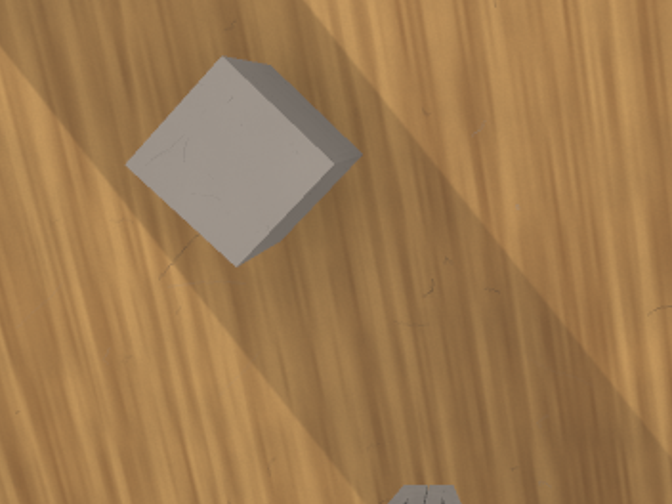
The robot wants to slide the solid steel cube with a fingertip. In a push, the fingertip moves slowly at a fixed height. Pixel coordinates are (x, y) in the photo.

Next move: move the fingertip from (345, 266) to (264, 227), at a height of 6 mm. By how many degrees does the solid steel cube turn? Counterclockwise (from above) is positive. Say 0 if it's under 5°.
-32
